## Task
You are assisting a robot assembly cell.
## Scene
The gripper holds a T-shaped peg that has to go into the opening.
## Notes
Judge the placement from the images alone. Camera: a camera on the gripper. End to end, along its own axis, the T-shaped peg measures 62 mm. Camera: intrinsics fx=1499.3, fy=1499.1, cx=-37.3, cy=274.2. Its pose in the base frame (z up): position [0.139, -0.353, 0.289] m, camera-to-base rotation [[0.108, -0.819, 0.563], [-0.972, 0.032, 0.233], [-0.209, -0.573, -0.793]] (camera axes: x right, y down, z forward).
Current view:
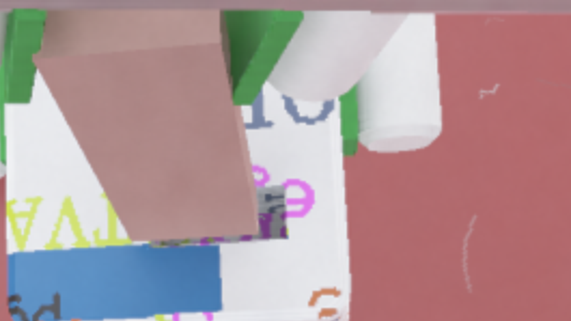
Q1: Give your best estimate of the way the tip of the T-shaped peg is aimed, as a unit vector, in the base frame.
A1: [0.38, 0.00, -0.92]
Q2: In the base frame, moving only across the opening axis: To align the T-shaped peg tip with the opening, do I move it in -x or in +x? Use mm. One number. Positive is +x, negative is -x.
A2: 0.5
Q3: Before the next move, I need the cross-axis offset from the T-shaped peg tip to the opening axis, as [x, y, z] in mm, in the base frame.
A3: [0.5, -2.5, 0.2]
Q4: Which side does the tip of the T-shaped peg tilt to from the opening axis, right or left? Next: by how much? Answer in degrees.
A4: 0°
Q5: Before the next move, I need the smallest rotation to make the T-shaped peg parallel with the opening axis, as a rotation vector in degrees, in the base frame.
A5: [0, 0, 0]
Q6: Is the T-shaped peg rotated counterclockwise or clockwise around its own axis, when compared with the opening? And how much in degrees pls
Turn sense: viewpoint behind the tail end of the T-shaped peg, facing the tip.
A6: 0°
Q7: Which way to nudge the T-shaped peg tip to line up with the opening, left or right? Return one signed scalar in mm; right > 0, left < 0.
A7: 2.6
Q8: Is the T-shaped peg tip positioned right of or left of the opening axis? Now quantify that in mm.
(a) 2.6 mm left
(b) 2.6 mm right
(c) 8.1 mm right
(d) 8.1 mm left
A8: a
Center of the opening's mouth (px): (214, 177)
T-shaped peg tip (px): (191, 177)
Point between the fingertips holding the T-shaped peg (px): (126, 38)
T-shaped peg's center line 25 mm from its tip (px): (170, 109)
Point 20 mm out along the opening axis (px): (200, 125)
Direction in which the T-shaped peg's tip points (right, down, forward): [0.23, 0.22, 0.95]
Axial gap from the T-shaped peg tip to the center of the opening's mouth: 2.3 mm
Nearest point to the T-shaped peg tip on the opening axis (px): (213, 171)
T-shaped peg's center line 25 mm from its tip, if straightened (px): (170, 109)
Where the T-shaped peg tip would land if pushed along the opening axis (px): (193, 182)
